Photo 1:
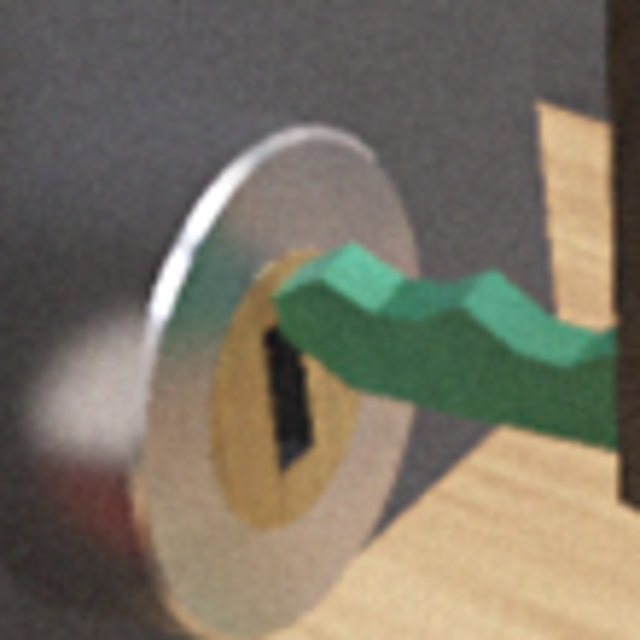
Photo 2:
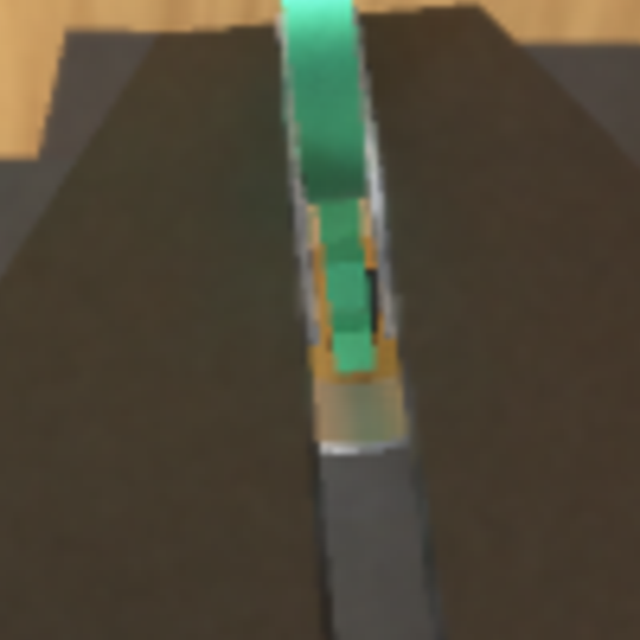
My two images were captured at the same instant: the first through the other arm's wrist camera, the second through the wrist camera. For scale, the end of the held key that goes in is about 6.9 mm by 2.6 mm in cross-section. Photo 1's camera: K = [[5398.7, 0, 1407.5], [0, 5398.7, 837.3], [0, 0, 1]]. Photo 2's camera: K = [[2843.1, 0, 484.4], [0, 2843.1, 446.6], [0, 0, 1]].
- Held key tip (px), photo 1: [292, 297]
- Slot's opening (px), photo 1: [288, 390]
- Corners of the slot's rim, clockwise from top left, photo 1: [260, 332], [298, 302], [315, 445], [278, 477]
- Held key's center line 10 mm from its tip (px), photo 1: [484, 343]
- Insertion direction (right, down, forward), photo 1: [-0.93, -0.21, 0.31]
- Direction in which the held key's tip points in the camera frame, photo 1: [-0.91, -0.24, 0.34]
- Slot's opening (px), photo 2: [357, 309]
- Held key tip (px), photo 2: [354, 360]
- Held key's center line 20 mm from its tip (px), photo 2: [335, 177]
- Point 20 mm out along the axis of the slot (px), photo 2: [326, 125]
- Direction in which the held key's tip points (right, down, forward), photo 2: [0.02, 0.55, 0.83]
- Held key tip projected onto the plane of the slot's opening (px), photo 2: [356, 370]
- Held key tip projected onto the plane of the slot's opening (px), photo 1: [269, 292]
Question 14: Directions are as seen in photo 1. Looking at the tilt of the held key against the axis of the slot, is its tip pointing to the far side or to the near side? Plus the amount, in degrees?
2° to the far side
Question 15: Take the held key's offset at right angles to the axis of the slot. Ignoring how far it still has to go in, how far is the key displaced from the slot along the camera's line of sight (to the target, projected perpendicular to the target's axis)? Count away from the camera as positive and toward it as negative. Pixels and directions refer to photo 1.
-3 mm
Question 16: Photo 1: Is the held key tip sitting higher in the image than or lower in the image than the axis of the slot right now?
Higher
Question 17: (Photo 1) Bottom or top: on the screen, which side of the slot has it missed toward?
top
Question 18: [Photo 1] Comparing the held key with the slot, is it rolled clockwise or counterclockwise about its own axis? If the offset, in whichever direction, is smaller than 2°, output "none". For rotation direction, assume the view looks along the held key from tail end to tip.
Counterclockwise
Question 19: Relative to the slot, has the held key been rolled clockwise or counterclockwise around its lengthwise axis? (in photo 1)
Counterclockwise
